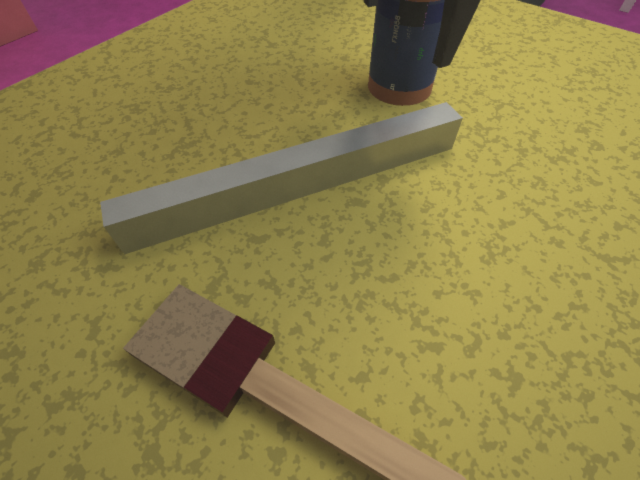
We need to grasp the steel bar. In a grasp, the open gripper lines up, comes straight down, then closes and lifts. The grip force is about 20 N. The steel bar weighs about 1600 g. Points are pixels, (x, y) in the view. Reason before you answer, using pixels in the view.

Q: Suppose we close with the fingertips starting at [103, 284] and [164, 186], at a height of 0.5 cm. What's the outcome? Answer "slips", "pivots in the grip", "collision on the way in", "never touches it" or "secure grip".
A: Way in: clear.
The fingers overlap it by 2.7 cm from their tips.
Width at the pads: 3.2 cm
Once gripped, the pads press on it about 20° from head-on.
Weight: about 1600 g
Center of mass: [298, 172], 12.7 cm horizontally from the middle of where it's gripped
That's more twist than the pads can resist.
Answer: pivots in the grip
